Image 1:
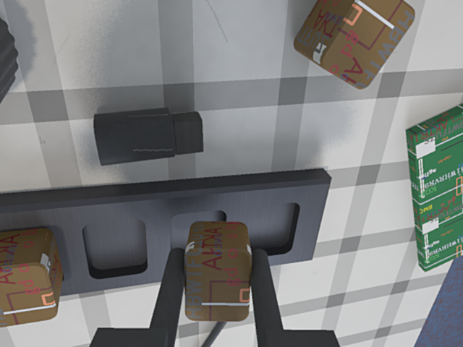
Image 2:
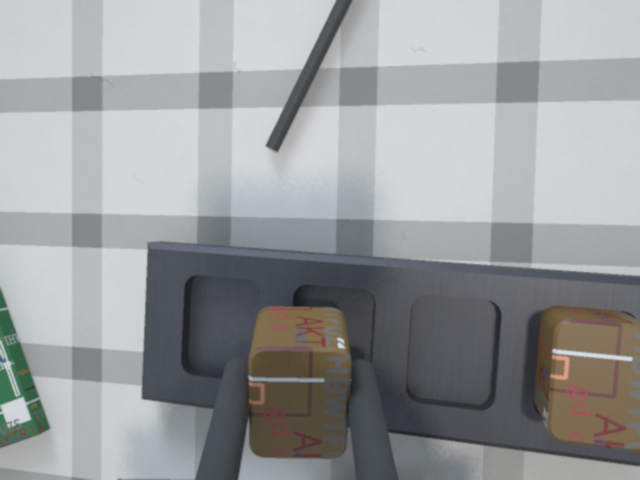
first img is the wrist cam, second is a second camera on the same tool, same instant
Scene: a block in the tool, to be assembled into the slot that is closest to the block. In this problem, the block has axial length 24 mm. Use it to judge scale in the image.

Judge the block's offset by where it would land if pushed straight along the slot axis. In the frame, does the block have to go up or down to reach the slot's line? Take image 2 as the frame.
It has to go up in the frame.
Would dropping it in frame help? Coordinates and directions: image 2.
No
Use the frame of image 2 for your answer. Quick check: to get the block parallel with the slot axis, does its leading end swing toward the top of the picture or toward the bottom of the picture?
Down
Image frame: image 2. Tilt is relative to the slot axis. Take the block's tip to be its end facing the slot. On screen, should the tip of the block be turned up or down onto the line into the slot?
down
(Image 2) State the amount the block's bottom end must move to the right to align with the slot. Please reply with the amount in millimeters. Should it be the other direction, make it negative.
6
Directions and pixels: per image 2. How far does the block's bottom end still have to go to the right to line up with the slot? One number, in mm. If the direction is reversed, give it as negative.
6
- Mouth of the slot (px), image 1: (198, 240)
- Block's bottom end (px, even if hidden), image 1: (218, 253)
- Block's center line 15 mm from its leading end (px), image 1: (217, 273)
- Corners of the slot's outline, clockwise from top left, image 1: (169, 215), (227, 209), (223, 262), (170, 269)
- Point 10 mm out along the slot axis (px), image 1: (202, 256)
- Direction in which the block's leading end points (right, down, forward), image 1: [-0.02, -0.30, 0.95]
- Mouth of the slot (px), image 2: (331, 339)
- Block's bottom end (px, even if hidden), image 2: (300, 356)
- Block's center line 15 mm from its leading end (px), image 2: (299, 386)
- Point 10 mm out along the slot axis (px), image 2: (324, 347)
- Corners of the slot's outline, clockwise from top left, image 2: (293, 283), (376, 290), (370, 397), (287, 387)
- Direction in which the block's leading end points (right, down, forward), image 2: [-0.02, -0.30, 0.95]
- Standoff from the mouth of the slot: 12 mm
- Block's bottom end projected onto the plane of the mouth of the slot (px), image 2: (310, 346)
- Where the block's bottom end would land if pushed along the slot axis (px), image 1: (211, 233)
